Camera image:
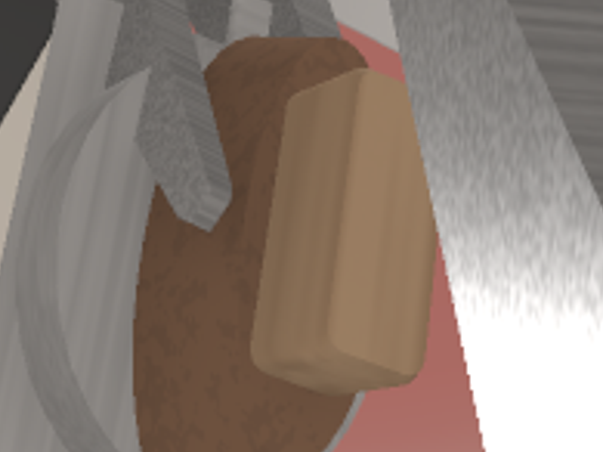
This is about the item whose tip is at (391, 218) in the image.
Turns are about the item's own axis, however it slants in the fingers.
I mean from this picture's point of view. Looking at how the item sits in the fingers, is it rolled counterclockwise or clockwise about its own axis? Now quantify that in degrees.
5° counterclockwise
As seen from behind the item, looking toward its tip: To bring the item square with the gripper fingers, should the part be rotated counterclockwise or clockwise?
Counterclockwise
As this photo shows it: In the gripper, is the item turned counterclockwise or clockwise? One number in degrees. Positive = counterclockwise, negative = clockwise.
5
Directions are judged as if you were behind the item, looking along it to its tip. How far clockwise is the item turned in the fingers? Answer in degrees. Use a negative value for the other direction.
5
